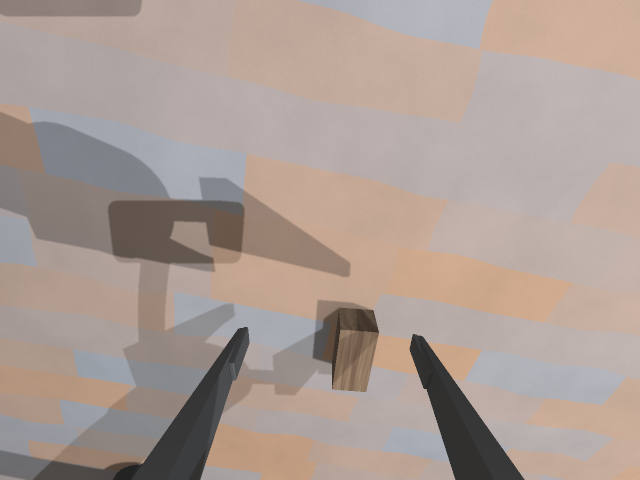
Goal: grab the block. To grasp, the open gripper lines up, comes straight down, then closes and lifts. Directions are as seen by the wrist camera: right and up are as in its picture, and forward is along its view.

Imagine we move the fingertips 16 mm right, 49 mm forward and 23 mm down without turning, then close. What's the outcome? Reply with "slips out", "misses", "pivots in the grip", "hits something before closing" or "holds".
holds

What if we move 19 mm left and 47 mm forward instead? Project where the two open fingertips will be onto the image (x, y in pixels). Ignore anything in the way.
(239, 309) and (356, 313)

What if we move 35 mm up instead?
(249, 261) and (410, 268)
